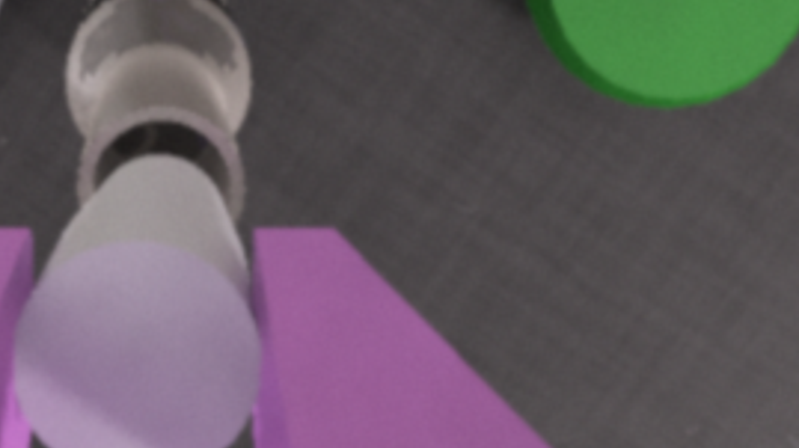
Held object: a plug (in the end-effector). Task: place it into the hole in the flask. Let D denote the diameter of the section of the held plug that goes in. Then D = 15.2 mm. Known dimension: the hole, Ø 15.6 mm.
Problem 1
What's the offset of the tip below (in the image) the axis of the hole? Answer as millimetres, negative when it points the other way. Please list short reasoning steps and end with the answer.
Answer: Tip at [159, 219], hole at [161, 188]
Gap along the axis ≈ 28.6 mm
Pushed straight in, it lands at [158, 155]
Its miss has a component of 32.8 px toward the top of the picture
Scale that way ≈ 8.78 px/mm
Offset = 32.8 / 8.78 = 3.7 mm
So: -3.7
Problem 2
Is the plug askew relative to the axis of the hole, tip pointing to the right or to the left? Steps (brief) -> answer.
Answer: Tip at [159, 219]
30 mm back along its center line: [145, 305]
If it were straight, that would be at [160, 320]
The difference has a component of 14.9 px to the left
At about 13.62 px/mm, that's 14.9 / 13.62 = 1.1 mm
Its back end leans asin(1.1 / 30) = 2° that way, so its tip points to the right
So: right
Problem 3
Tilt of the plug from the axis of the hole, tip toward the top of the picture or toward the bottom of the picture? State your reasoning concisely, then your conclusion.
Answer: Tip at [159, 219]
30 mm back along its center line: [145, 305]
If it were straight, that would be at [160, 320]
The difference has a component of 15.1 px toward the top of the picture
At about 13.06 px/mm, that's 15.1 / 13.06 = 1.2 mm
Its back end leans asin(1.2 / 30) = 2° that way, so its tip points toward the bottom of the picture
So: down
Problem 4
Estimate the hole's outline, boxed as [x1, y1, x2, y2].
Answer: [91, 120, 230, 256]
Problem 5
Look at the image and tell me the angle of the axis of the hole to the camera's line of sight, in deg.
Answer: 13
